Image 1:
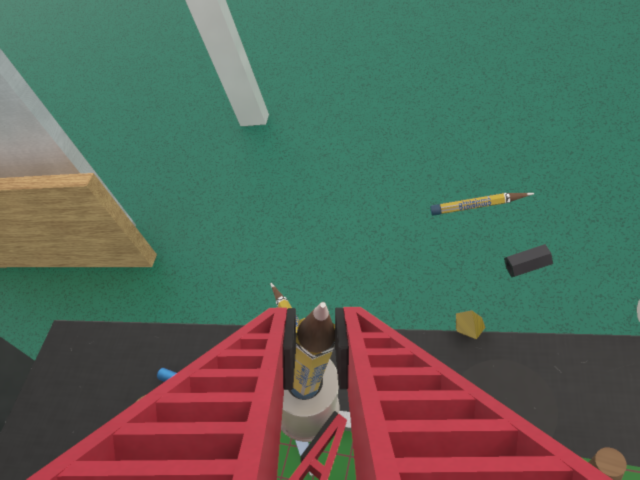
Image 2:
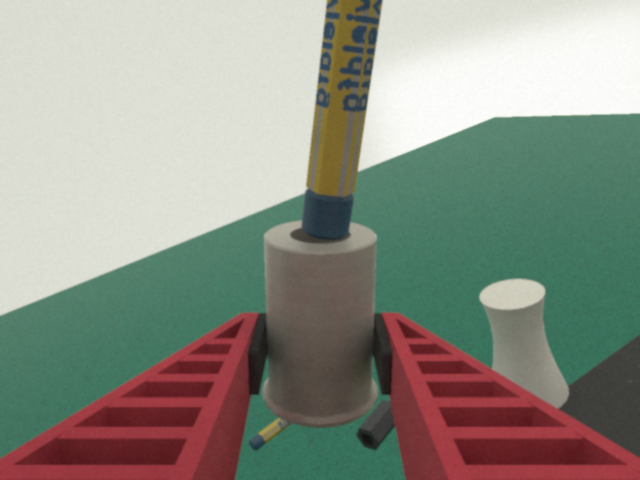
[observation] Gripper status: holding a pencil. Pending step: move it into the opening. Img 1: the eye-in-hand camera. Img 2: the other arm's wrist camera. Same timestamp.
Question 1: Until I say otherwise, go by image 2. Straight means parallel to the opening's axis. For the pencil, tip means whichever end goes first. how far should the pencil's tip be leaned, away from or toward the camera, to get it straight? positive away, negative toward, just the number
-3.2°
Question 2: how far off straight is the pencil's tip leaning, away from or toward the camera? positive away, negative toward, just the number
+3.2°
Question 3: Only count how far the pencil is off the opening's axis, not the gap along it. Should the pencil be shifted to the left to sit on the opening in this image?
Yes
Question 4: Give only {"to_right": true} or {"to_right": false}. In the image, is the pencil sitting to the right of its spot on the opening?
{"to_right": true}
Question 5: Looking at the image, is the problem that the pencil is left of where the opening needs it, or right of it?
It's right of it.
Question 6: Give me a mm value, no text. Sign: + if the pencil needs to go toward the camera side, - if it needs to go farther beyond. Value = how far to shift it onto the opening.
-1
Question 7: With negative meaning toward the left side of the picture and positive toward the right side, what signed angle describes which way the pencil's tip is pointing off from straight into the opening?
-6.7°
